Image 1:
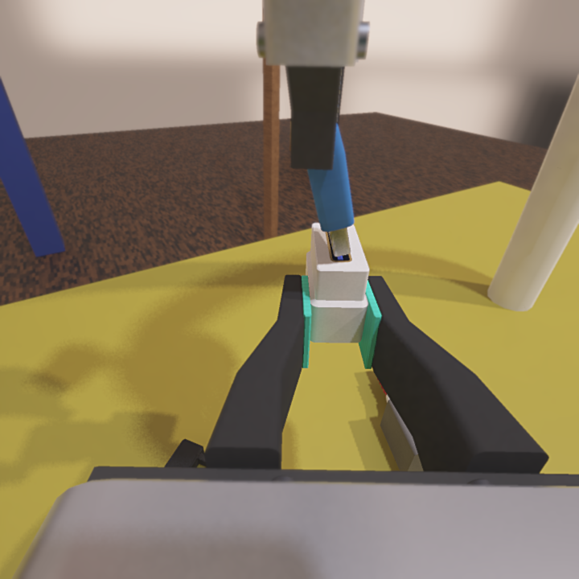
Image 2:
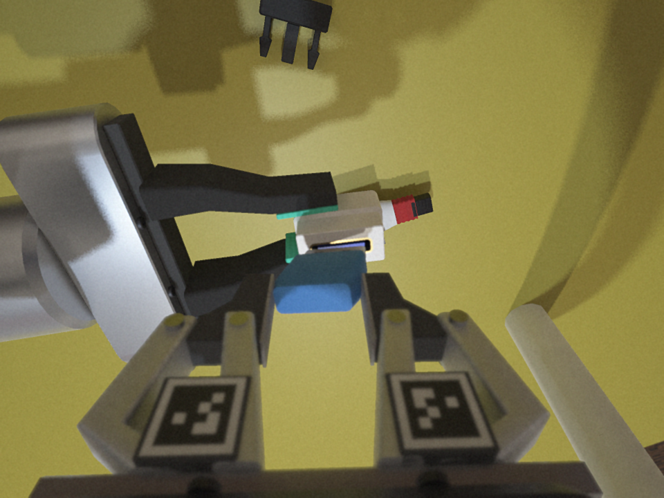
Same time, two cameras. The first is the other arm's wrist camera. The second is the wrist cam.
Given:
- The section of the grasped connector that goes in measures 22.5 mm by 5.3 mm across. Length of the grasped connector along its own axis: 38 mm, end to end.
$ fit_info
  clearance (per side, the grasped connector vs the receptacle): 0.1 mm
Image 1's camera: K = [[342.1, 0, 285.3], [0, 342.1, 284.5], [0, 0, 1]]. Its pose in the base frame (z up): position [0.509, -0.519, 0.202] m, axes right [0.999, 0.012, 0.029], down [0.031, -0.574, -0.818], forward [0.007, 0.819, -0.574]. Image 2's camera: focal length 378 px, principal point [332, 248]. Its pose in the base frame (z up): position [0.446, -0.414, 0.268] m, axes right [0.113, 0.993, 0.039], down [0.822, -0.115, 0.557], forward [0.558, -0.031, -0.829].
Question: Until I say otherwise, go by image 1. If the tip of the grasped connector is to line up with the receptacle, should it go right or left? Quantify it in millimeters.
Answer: right, 0.5 mm
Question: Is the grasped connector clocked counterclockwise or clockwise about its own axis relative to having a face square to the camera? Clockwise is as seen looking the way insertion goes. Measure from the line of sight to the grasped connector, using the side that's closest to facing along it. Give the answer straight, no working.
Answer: counterclockwise
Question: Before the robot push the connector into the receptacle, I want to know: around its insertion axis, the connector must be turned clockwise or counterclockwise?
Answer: Clockwise
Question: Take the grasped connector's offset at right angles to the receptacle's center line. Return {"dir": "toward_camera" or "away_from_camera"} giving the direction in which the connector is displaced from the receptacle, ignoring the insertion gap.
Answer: {"dir": "toward_camera"}
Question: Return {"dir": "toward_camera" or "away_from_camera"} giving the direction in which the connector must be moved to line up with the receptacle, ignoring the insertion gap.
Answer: {"dir": "away_from_camera"}
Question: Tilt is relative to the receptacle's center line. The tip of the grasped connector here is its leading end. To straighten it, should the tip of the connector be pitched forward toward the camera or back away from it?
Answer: The tip should be pitched forward toward the camera.
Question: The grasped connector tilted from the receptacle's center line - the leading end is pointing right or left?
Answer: right
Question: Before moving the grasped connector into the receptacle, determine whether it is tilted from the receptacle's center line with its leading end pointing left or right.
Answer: right
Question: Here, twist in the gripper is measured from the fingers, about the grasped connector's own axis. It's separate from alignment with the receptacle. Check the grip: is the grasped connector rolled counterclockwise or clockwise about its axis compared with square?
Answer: counterclockwise
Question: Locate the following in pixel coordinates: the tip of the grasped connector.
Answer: [337, 233]
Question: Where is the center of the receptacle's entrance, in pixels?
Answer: [337, 243]
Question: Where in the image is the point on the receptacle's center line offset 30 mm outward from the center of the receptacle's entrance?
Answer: [347, 152]
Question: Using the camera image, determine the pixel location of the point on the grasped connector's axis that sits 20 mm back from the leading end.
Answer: [326, 179]
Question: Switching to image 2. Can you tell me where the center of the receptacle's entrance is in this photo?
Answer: [341, 248]
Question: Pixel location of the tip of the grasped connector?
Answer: [335, 254]
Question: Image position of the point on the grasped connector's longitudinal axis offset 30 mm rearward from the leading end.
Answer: [318, 287]
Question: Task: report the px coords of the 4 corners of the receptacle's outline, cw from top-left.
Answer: [311, 245], [370, 238], [371, 250], [313, 257]
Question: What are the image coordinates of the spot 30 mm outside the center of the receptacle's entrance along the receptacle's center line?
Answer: [346, 299]
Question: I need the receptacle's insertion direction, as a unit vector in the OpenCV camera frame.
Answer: [-0.04, -0.54, 0.84]
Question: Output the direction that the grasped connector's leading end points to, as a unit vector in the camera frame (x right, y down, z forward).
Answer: [0.19, -0.32, 0.93]
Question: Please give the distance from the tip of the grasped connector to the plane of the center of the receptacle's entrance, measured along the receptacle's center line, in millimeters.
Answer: 5.1 mm
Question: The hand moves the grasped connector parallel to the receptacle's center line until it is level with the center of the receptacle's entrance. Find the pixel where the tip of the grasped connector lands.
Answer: [335, 247]
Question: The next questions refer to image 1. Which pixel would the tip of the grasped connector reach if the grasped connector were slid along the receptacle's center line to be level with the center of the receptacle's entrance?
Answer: [335, 247]
